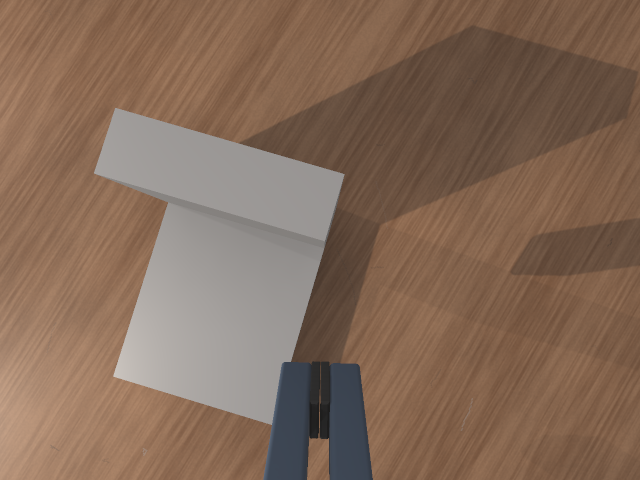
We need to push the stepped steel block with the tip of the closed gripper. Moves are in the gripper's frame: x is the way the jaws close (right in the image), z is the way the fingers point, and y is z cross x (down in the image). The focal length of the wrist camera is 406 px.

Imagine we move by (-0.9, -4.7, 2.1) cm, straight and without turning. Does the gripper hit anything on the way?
Yes
